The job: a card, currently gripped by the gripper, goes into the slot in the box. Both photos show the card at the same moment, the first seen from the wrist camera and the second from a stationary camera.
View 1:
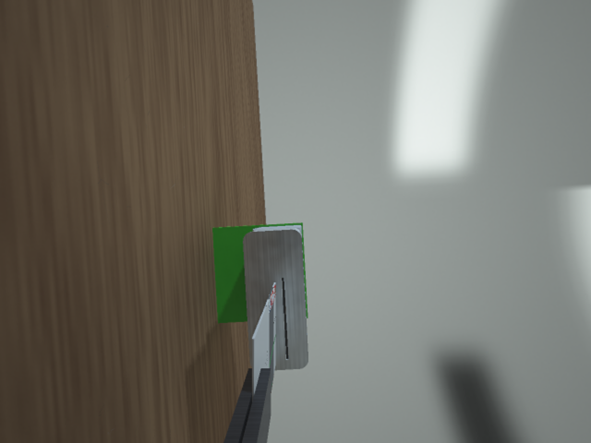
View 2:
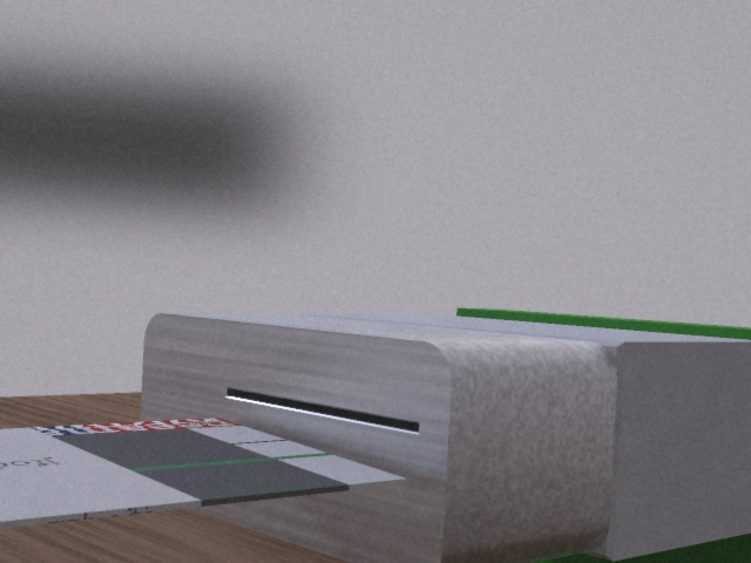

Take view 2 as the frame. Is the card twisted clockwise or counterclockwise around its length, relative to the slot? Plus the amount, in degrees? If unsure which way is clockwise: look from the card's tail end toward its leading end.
clockwise, 3°

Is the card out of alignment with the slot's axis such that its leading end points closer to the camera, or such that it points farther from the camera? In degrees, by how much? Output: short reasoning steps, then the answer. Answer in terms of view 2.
If it were straight, the card would be seen about 52° from end-on
It's seen about 52° from end-on
Its tail end leans 52 - 52 = 0°
=> 0°

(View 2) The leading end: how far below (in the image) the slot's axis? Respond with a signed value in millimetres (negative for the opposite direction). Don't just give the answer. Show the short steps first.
Leading end at (304, 447), slot at (312, 408)
Gap along the axis ≈ 2.9 mm
Pushed straight in, it lands at (317, 446)
Its miss has a component of 38.6 px down in the image
Scale that way ≈ 5.61 px/mm
Offset = 38.6 / 5.61 = 6.9 mm
=> +6.9

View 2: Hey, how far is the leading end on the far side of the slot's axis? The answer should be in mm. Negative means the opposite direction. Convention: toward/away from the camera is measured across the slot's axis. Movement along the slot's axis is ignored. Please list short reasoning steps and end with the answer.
View 2: leading end at (304, 447), slot at (312, 408)
View 1: leading end at (274, 323), slot at (285, 318)
Let g be the gap along the axis, d the offset away from view 2's camera, and s the offset downward in view 2
s ≈ 6.9 mm
In view 2 it looks 1.7 mm out along the axis: 0.78 g + 0.63 d - 0.01 s = 1.7
In view 1 it looks 3.8 mm out along the axis: 0.34 g - 0.88 d + 0.33 s = 3.8
Solving: g = 2.8 mm, d = -0.7 mm
=> -0.7
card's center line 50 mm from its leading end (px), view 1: (265, 362)
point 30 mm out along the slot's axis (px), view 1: (282, 338)
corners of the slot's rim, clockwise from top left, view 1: (281, 279), (284, 279), (288, 357), (286, 358)
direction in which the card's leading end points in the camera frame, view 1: [0.00, 0.00, 1.00]
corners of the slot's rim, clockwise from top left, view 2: (228, 388), (414, 422), (414, 432), (228, 396)
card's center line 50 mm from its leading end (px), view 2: (39, 467)
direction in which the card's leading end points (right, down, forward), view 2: [0.75, 0.03, 0.66]
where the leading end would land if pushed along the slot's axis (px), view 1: (275, 321)
